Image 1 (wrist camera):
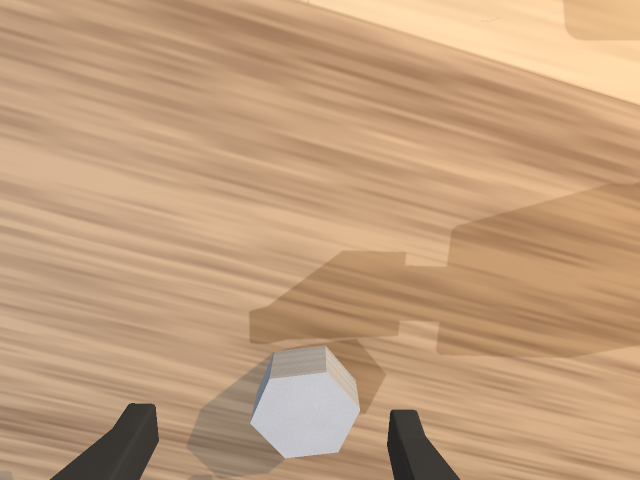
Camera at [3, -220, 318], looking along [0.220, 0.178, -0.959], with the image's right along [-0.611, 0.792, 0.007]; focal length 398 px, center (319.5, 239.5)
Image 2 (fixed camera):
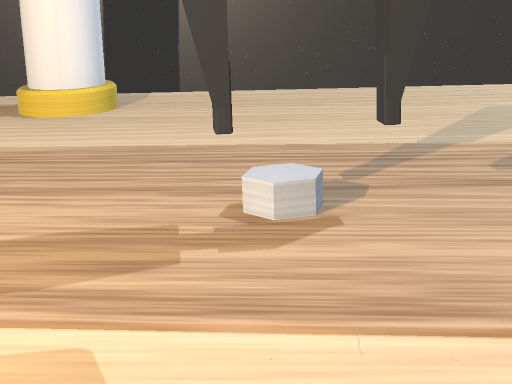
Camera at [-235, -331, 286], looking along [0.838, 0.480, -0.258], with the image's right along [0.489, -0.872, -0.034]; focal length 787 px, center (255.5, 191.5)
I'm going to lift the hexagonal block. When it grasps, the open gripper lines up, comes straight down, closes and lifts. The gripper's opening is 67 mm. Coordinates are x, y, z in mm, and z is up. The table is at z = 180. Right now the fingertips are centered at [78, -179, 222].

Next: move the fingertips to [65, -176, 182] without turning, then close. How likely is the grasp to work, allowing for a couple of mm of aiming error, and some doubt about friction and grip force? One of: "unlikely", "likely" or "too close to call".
unlikely

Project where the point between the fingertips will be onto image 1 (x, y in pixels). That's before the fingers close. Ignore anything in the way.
[308, 329]

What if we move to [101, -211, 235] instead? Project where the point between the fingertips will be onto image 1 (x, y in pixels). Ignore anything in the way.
[112, 457]

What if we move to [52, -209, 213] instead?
[243, 290]

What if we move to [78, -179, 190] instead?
[282, 361]
